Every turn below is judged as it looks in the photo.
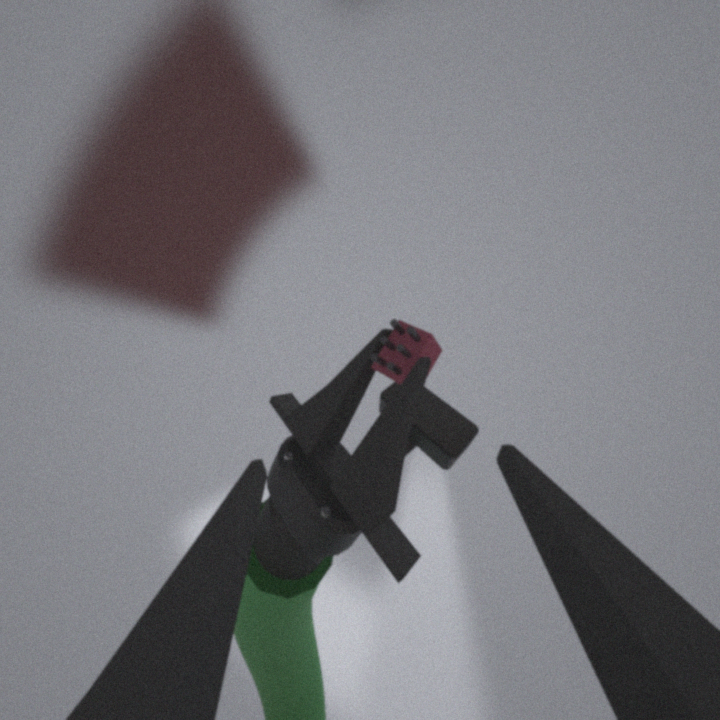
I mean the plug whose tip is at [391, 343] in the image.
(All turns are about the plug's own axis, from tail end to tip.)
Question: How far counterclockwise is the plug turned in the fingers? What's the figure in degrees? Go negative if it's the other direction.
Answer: 11.2

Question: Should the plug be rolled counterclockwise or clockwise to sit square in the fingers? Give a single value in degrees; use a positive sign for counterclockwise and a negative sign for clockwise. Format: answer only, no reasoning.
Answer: -11.2
